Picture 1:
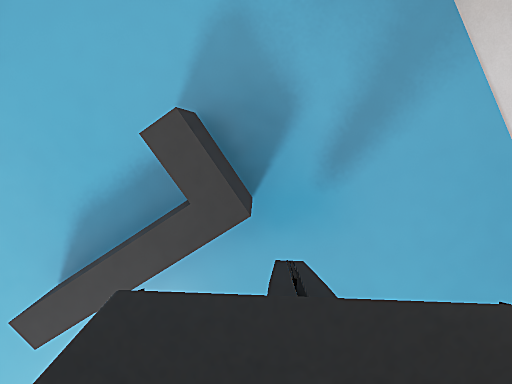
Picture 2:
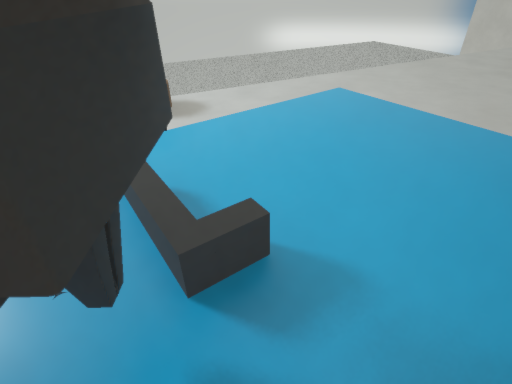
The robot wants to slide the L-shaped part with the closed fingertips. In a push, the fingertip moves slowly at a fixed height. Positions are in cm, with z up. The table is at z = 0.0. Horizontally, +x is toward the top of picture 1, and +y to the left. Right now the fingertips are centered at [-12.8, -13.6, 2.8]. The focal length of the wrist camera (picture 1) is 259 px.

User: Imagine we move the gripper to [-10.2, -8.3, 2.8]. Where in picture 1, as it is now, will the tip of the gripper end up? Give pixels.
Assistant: [170, 216]

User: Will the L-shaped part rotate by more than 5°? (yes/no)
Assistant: yes

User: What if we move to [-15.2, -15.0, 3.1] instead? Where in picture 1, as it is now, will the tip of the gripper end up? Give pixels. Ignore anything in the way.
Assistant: [317, 318]

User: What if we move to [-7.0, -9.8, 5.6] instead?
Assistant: [180, 146]

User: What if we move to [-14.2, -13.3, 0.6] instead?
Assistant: [278, 272]

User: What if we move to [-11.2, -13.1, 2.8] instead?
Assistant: [278, 237]

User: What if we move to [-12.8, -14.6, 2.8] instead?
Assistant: [310, 270]
